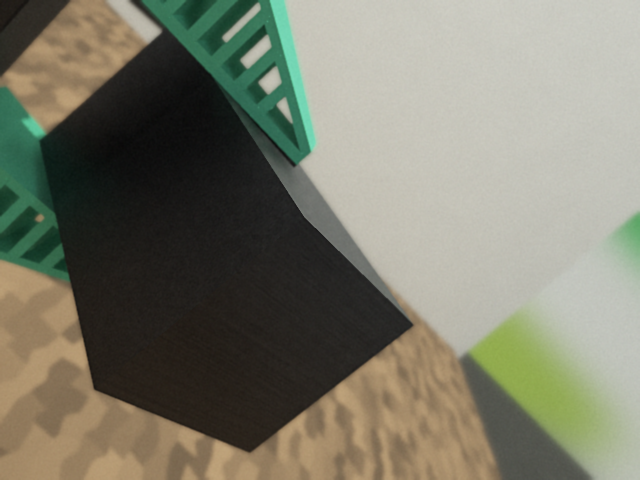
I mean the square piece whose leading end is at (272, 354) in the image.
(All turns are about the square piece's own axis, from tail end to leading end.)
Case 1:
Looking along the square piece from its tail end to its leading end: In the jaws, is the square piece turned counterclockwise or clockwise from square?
counterclockwise

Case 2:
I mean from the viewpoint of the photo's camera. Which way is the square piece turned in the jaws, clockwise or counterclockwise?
clockwise

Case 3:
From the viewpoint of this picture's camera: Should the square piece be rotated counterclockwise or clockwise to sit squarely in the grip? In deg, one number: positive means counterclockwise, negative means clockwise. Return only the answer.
7

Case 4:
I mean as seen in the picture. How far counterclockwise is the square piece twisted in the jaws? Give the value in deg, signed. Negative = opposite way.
-7
